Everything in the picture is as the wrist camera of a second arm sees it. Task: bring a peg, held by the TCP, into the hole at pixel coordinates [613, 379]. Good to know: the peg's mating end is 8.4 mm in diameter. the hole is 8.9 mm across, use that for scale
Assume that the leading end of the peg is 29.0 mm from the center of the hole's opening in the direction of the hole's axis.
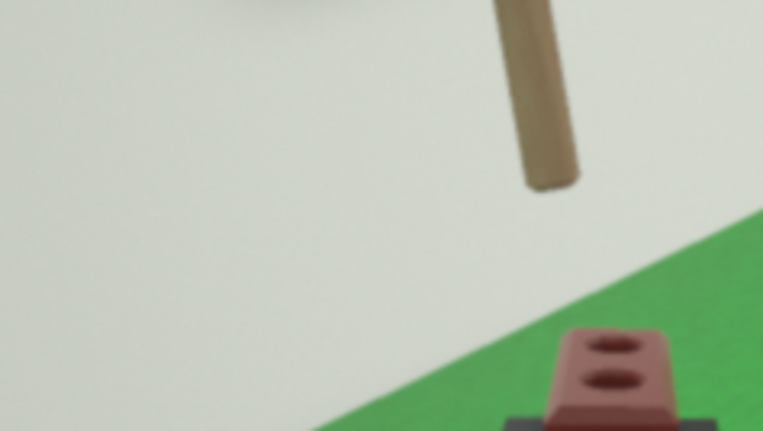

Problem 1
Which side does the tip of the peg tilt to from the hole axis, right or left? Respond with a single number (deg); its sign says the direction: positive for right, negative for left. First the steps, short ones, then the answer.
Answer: Tip at [554, 188]
20 mm back along its center line: [531, 56]
If it were straight, that would be at [559, 55]
The difference has a component of 28.1 px left
At about 6.8 px/mm, that's 28.1 / 6.8 = 4.1 mm
Its back end leans asin(4.1 / 20) = 12° that way, so its tip points right
=> 12
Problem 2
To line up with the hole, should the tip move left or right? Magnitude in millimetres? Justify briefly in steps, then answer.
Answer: Tip at [554, 188], hole at [613, 379]
Gap along the axis ≈ 29.0 mm
Pushed straight in, it lands at [547, 379]
Its miss has a component of 65.6 px left
Scale that way ≈ 6.66 px/mm
Offset = 65.6 / 6.66 = 9.8 mm
=> right, 9.8 mm
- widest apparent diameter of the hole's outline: 58 px
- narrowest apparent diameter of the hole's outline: 19 px
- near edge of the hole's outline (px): [613, 388]
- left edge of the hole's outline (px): [583, 379]
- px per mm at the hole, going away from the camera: 2.1
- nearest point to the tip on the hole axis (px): [620, 190]
